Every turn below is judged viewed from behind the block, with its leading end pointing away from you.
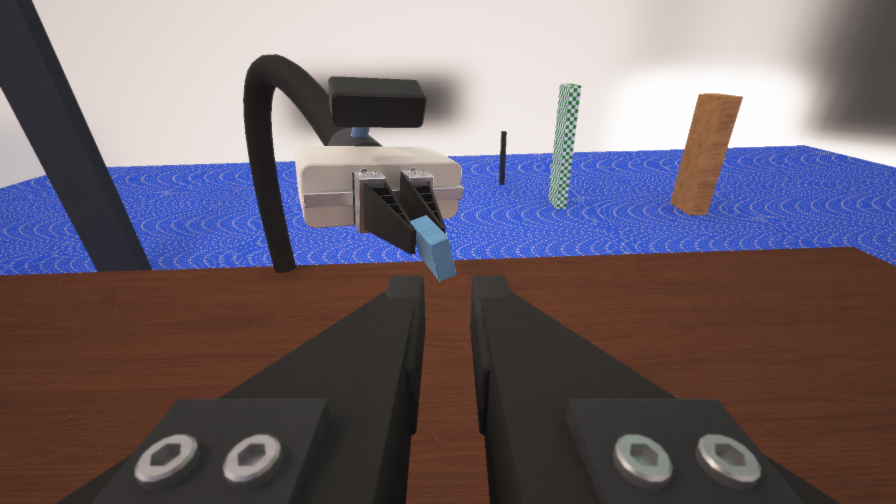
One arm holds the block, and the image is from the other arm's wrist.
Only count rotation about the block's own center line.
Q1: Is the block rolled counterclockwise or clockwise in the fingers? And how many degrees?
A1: clockwise, 17°
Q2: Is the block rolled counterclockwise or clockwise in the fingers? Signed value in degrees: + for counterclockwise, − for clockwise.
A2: -17
